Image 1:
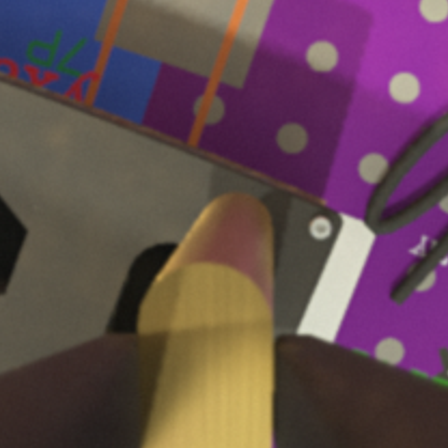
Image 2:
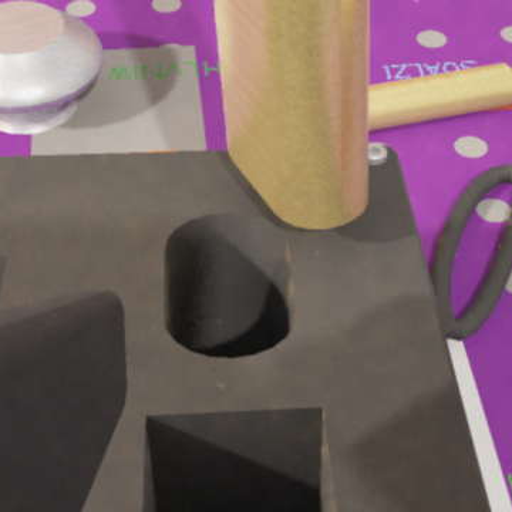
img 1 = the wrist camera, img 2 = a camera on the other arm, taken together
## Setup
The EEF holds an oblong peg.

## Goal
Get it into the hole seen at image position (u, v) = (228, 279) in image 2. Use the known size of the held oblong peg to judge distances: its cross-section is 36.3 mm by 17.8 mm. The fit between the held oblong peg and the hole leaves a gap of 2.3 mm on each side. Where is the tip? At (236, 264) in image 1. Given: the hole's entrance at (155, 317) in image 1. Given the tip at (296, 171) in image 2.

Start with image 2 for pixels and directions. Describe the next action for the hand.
Tilt the oblong peg's tail end 2.7 degrees right and 2.8 degrees to the far side, pivoting on its tip. Turn it 22.2 degrees clockwise, as seen from its tail end. Move the oblong peg 12 mm left and 22 mm to the near side. Then guide it straight in.
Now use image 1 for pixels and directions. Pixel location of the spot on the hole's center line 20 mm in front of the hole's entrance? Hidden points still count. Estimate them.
(151, 333)
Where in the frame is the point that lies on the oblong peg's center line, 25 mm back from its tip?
(232, 281)
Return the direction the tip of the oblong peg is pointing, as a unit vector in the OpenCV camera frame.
[0.06, -0.26, 0.96]
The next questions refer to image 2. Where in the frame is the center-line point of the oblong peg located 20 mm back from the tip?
(291, 78)
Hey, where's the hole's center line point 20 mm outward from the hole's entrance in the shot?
(224, 184)
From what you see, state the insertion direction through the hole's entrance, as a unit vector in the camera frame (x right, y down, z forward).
[-0.02, 0.75, 0.66]
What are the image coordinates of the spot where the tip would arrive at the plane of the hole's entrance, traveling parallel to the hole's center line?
(295, 206)
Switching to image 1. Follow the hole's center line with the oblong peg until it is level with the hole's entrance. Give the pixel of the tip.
(235, 260)
